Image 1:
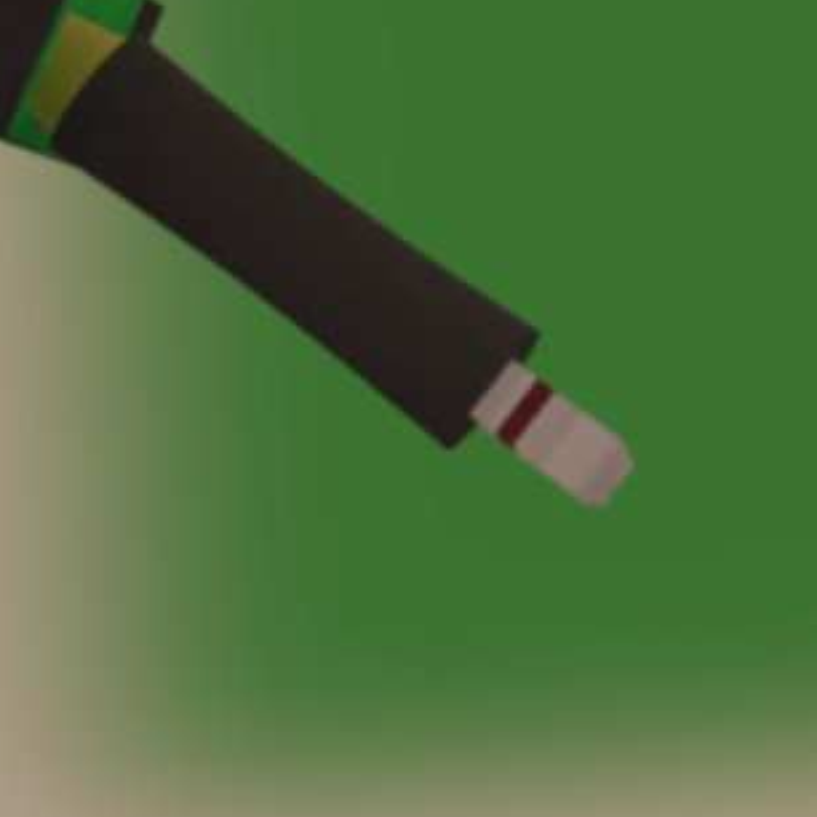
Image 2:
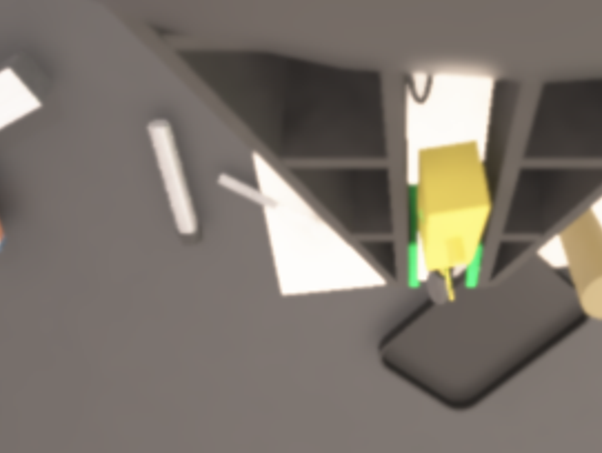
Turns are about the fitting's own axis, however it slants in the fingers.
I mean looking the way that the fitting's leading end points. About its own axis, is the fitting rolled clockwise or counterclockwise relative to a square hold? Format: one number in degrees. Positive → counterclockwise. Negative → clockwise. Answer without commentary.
9
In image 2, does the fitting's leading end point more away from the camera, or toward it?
away
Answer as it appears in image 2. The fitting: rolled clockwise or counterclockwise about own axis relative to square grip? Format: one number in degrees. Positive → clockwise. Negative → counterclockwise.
-9
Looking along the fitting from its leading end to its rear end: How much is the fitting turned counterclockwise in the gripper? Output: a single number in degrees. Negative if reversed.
-9
